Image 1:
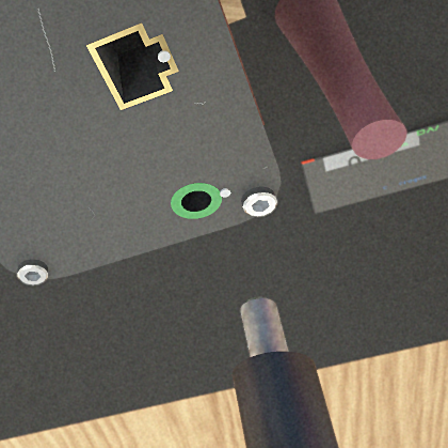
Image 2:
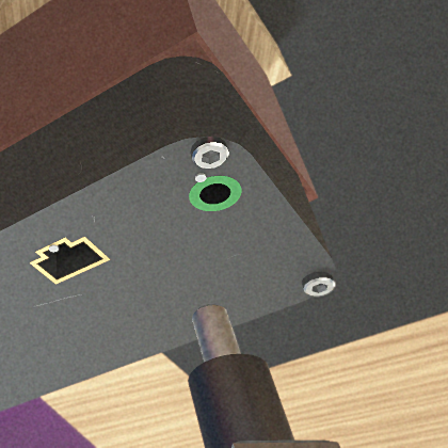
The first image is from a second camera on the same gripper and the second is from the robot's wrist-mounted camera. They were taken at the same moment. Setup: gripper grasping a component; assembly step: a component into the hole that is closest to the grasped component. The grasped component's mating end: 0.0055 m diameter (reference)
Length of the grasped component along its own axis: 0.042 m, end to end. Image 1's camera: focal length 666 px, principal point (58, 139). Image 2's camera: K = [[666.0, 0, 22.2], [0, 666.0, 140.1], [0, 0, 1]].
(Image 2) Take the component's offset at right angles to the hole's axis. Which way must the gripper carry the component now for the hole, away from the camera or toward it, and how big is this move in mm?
Away from the camera, 4.8 mm.

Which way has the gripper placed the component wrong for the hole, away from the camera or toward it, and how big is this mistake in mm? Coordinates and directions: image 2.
Toward the camera, 4.8 mm.

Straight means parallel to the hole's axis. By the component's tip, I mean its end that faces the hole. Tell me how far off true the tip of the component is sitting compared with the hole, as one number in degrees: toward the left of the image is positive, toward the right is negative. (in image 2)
4°

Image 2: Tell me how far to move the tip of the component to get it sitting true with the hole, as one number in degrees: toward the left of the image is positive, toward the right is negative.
-4°

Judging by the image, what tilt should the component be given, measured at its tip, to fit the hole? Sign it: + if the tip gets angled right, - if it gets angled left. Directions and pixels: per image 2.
4°

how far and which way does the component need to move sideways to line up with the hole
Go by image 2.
5.7 mm right
